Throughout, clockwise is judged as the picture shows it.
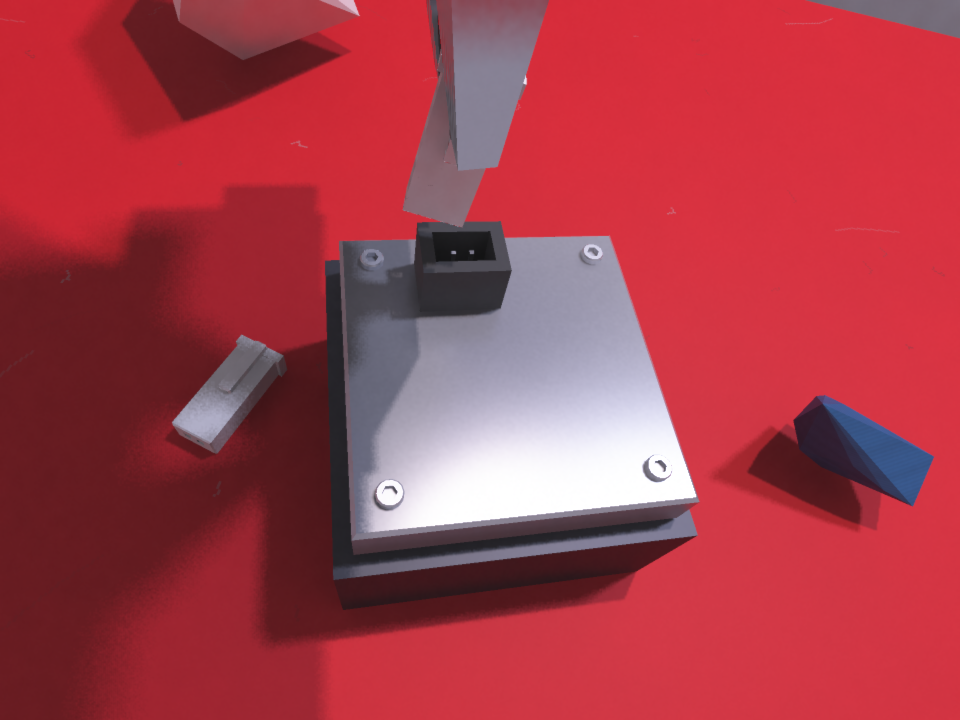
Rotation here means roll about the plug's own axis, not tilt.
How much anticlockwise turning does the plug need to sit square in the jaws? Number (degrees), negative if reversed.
12
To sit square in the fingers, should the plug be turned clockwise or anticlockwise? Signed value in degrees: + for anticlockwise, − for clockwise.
12
